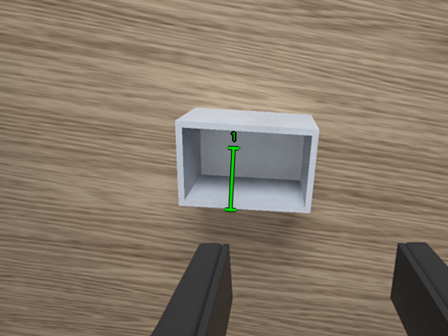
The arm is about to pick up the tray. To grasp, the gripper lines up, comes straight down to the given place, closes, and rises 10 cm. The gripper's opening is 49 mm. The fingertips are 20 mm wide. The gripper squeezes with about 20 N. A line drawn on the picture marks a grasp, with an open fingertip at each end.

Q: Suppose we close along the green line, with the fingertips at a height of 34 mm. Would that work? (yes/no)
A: yes
